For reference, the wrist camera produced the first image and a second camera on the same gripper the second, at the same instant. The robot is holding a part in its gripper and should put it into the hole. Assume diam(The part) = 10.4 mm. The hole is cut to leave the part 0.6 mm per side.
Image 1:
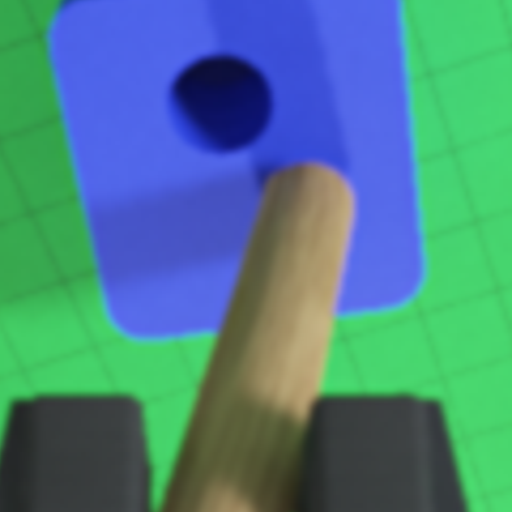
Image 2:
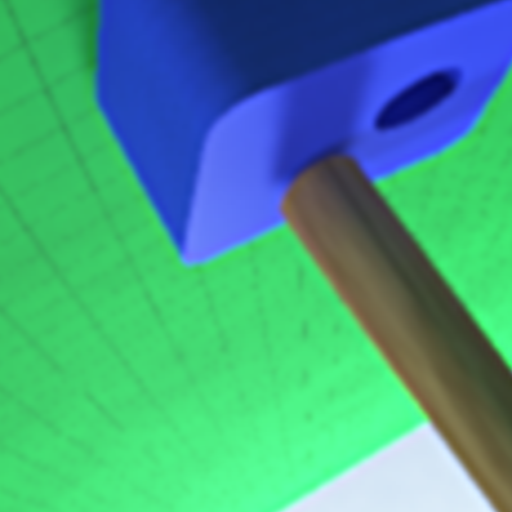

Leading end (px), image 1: (307, 205)
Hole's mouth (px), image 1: (220, 105)
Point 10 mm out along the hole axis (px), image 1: (220, 140)
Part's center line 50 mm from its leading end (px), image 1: (235, 476)
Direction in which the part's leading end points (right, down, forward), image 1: [0.17, -0.49, 0.85]
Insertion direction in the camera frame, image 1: [0.00, -0.48, 0.88]
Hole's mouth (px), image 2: (418, 99)
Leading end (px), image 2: (319, 187)
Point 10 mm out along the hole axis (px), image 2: (465, 172)
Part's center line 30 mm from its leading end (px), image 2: (472, 397)
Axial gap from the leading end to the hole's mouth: 2 mm
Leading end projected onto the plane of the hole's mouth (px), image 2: (310, 173)
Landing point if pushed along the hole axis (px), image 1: (306, 197)
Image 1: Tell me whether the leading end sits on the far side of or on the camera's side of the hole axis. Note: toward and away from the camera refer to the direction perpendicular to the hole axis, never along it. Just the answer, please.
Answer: Far side
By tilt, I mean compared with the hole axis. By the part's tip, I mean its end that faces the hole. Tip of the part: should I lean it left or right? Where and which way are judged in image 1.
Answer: Left.
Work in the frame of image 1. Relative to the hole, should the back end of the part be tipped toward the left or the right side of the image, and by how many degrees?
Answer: Toward the right side, 10 degrees
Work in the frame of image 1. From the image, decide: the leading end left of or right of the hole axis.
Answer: Right
